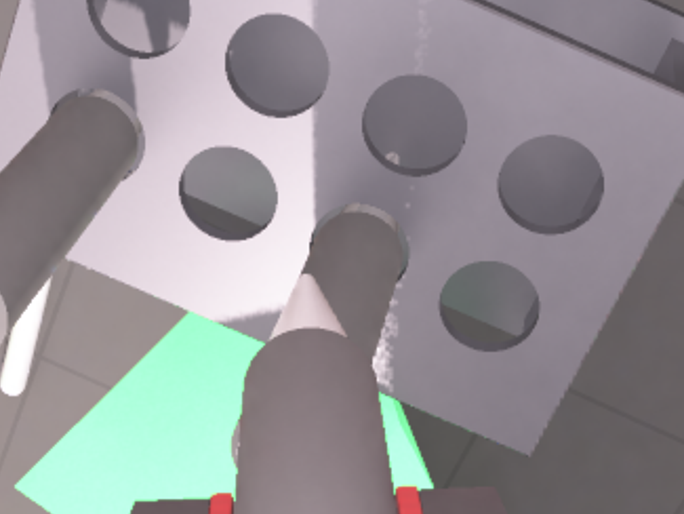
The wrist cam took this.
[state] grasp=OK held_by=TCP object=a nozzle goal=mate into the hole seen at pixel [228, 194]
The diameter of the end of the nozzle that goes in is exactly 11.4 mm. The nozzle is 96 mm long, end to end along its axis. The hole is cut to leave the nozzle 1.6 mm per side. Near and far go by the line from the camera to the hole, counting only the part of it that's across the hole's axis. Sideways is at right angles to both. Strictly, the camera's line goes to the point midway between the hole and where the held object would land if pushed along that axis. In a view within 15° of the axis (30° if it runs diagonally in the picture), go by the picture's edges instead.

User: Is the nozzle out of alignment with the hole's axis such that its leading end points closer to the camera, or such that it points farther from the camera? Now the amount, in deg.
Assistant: 13.1° farther

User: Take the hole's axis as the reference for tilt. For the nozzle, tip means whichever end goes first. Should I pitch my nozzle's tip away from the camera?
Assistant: No.

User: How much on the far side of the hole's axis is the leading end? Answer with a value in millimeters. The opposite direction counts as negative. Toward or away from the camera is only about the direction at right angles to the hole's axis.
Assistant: -14.1

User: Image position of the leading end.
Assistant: x=305, y=283

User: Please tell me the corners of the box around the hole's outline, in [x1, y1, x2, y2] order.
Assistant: [178, 146, 277, 241]

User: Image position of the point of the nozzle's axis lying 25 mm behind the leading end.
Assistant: x=308, y=348

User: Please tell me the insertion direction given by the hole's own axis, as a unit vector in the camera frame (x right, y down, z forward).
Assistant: [0.18, -0.51, 0.84]

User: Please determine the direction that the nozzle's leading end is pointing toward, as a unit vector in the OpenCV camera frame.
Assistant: [-0.01, -0.37, 0.93]

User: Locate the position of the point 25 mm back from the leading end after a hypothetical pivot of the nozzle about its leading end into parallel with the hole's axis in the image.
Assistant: x=264, y=382

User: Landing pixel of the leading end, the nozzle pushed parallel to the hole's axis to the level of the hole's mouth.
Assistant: x=357, y=158
